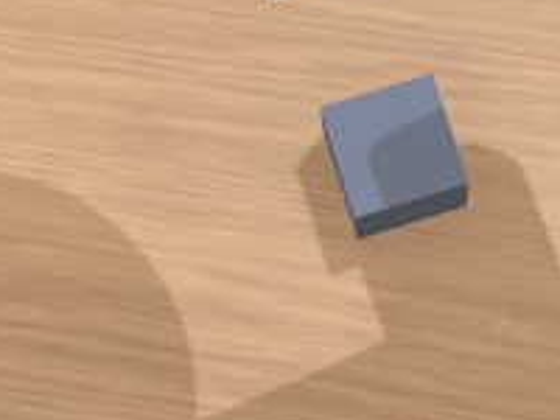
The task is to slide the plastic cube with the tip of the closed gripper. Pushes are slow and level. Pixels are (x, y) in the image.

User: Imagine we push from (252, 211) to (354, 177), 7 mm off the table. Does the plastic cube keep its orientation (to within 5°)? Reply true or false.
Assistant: true
